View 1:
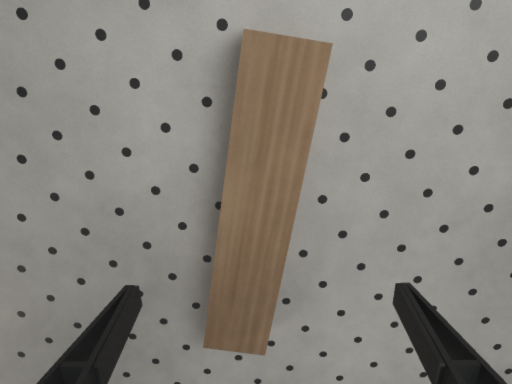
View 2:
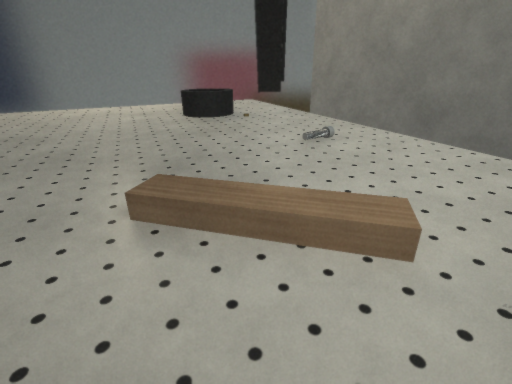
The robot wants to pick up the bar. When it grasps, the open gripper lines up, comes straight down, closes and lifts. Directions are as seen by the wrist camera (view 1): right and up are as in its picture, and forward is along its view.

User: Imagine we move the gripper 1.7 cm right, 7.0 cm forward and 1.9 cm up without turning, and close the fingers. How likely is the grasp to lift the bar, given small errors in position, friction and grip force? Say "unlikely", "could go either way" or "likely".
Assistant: could go either way
